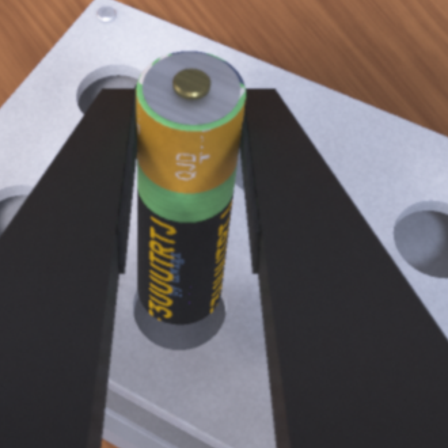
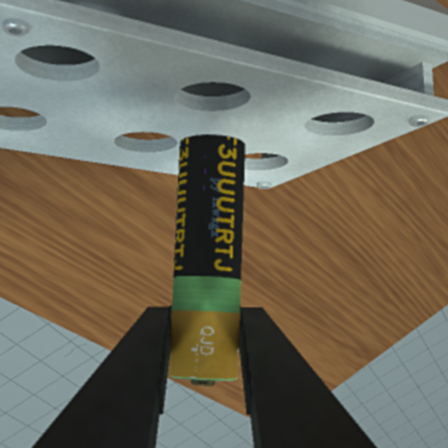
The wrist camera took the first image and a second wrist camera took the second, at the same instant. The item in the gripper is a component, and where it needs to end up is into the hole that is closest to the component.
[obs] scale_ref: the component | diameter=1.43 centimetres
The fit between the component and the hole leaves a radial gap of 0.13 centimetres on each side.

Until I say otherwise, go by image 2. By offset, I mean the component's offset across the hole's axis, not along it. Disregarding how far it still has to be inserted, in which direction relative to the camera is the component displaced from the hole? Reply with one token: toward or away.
toward
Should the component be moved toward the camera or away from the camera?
away from the camera
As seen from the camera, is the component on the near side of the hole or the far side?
near
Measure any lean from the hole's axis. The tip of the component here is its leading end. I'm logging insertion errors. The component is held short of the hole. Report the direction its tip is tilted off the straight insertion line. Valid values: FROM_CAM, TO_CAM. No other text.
TO_CAM
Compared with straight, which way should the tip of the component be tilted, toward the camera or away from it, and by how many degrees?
Away from the camera, 3.5°
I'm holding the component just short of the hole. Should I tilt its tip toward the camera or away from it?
Away from the camera.
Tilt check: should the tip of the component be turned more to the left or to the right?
left
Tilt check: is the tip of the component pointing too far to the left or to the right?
right
